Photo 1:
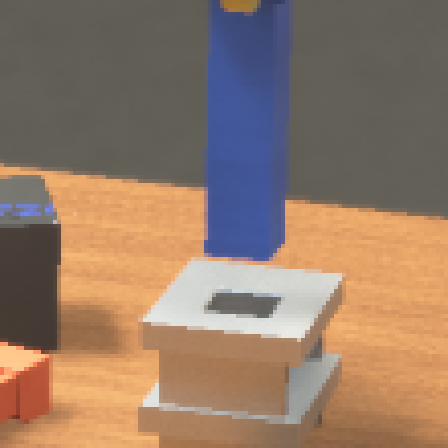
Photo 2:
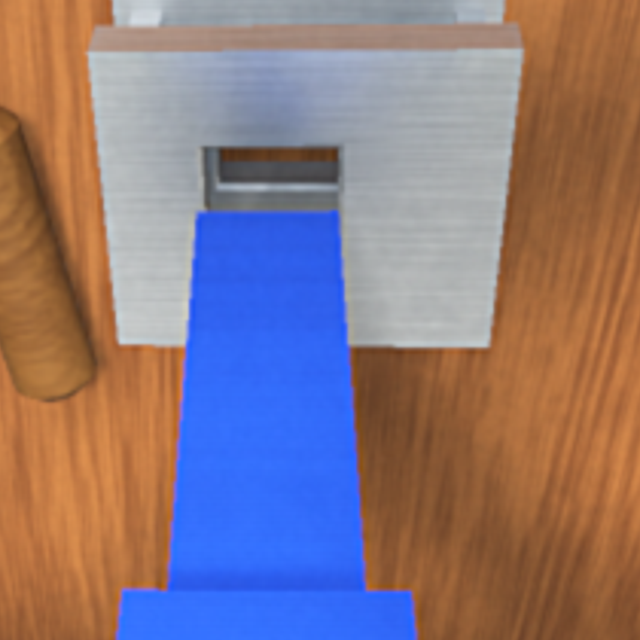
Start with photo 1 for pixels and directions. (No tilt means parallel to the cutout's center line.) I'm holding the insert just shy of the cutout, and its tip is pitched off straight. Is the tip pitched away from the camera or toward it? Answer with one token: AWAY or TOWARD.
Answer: TOWARD
